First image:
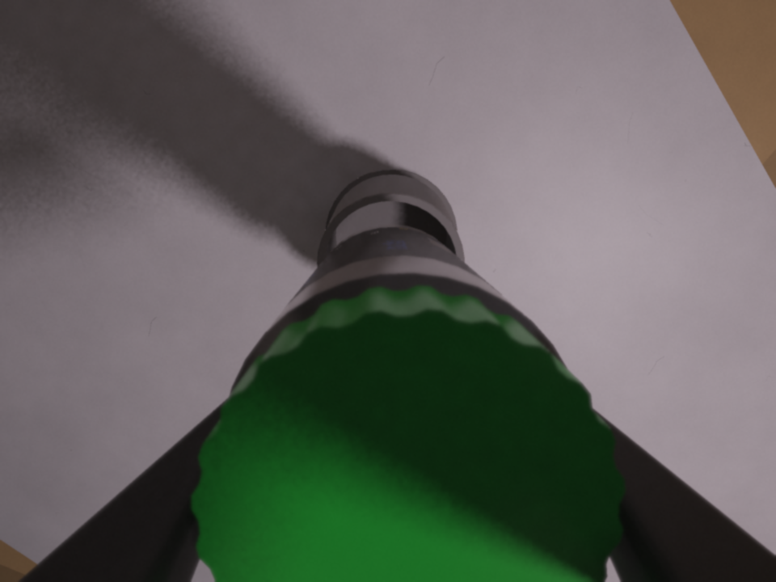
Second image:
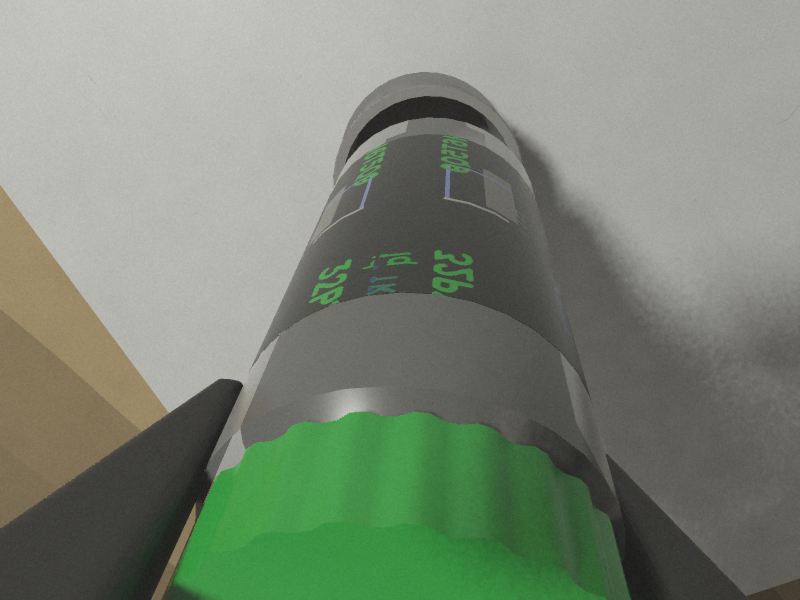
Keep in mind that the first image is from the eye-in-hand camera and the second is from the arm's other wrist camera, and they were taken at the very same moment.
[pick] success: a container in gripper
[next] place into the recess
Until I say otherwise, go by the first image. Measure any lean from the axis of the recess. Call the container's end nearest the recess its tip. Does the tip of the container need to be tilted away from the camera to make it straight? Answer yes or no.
no
